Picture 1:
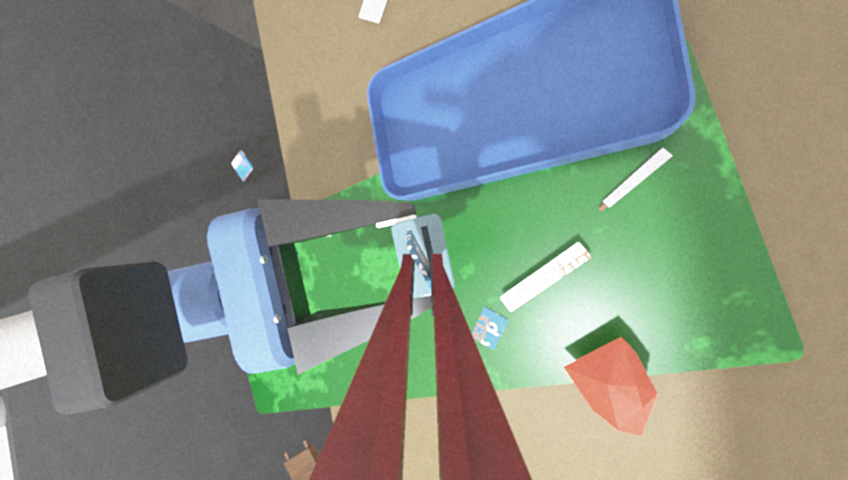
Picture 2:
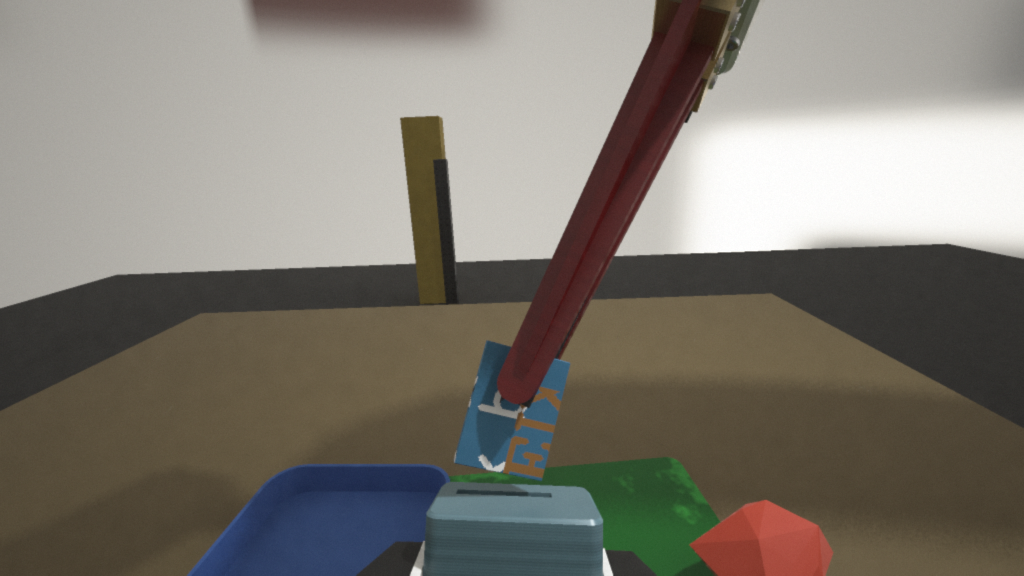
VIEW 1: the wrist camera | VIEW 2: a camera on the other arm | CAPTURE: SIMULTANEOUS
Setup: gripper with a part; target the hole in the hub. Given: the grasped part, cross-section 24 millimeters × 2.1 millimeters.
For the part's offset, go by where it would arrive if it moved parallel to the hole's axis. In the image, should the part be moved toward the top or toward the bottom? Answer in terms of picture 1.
Bottom

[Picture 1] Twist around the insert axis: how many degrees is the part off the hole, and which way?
16°, counterclockwise

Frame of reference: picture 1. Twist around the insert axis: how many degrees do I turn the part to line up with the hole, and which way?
16°, clockwise

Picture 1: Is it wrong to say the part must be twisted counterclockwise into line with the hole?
Yes

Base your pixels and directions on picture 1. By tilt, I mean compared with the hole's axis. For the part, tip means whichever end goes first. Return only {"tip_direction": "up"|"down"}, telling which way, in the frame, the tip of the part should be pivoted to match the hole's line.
{"tip_direction": "down"}

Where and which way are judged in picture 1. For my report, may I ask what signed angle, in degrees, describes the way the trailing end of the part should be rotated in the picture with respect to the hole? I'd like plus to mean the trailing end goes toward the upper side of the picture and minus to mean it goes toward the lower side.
+13°

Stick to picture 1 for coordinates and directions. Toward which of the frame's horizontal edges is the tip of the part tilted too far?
Toward the top edge

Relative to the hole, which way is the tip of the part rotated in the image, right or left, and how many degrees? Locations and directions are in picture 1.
Left, 3 degrees

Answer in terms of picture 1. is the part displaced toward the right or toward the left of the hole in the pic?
toward the left

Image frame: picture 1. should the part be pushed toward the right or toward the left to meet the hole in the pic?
toward the right

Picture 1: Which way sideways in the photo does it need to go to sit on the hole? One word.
right

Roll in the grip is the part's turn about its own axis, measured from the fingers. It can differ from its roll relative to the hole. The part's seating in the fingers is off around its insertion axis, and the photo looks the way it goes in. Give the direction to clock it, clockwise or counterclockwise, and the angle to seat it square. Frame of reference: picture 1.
clockwise, 28°

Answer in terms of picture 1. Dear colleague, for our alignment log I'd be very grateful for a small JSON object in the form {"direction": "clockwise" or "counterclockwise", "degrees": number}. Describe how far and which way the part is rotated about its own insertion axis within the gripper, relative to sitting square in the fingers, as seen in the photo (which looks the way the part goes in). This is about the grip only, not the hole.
{"direction": "counterclockwise", "degrees": 28}
